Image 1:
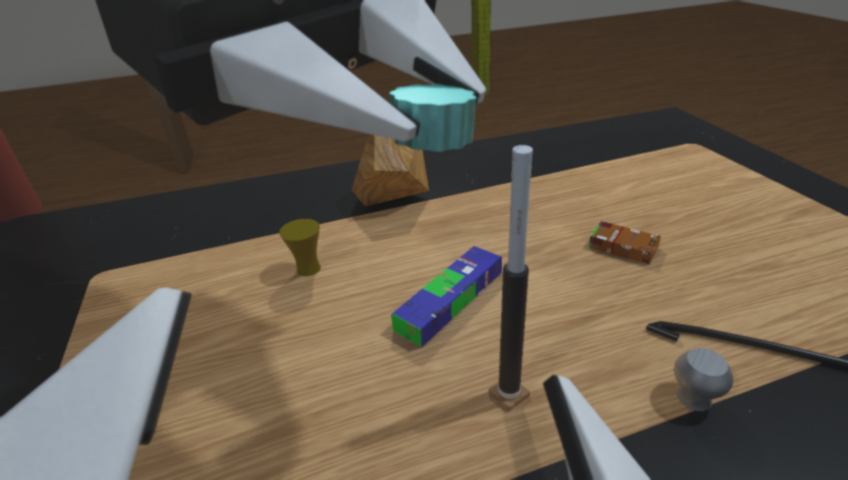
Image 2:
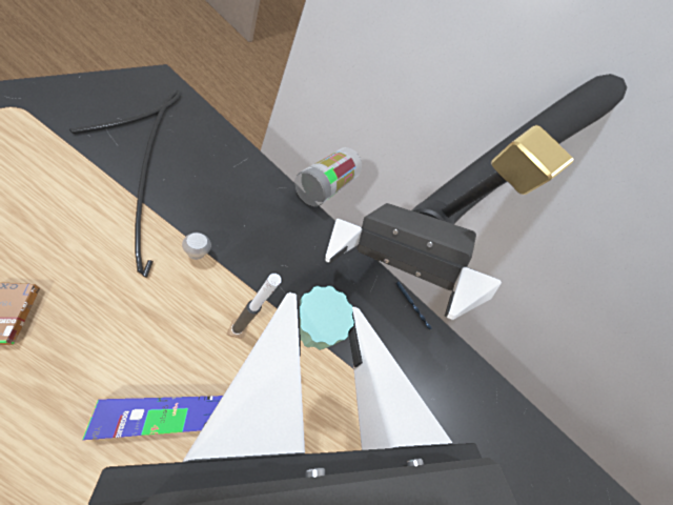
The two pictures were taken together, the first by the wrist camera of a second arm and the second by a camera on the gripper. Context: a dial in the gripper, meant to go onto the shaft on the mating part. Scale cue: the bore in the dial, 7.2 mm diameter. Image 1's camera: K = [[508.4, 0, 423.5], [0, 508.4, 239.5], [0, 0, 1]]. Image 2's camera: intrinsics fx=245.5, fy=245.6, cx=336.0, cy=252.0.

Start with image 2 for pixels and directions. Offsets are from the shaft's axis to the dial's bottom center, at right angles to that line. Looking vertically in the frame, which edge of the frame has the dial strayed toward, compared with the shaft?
The bottom edge
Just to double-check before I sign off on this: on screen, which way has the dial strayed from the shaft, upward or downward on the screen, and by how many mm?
Downward, 22.1 mm
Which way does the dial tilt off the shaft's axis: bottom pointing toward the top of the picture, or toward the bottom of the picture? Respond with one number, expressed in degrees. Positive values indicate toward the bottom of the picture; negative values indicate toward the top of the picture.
1
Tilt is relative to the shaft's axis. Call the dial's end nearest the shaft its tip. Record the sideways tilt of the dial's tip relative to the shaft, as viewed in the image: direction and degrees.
Right, 7°
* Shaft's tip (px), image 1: [522, 149]
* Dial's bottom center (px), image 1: [431, 137]
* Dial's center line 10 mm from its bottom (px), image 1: [432, 108]
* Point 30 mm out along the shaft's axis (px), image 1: [527, 63]
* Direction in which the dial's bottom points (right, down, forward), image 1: [-0.03, 0.87, 0.49]
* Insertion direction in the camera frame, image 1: [0.06, 0.83, 0.56]
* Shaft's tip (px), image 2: [274, 279]
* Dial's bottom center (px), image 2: [317, 321]
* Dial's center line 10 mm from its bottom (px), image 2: [323, 316]
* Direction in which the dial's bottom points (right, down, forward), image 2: [-0.36, 0.48, 0.80]
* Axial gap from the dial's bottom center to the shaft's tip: 7.7 mm
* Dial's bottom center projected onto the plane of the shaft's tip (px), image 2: [312, 324]
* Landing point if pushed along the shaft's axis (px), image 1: [432, 158]
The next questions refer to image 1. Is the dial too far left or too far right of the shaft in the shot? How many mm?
Left, 31.7 mm
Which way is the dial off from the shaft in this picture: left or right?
left
